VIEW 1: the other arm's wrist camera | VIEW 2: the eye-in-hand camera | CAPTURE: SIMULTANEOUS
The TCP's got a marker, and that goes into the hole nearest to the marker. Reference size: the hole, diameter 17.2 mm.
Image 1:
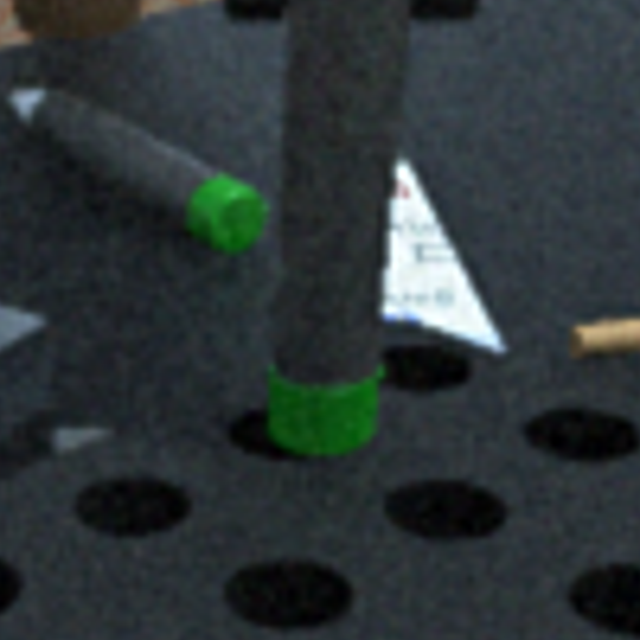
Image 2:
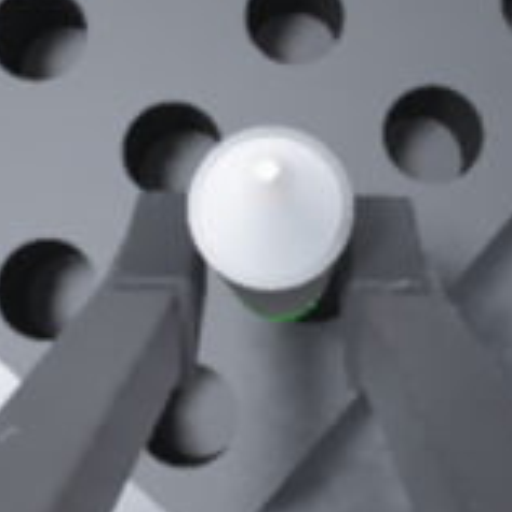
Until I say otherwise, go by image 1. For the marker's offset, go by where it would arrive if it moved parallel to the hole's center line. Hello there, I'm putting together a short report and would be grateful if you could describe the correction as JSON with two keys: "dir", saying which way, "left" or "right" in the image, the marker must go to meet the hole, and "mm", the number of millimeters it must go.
{"dir": "left", "mm": 5.5}

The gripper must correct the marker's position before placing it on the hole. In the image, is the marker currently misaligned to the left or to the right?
To the right

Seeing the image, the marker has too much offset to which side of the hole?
The right
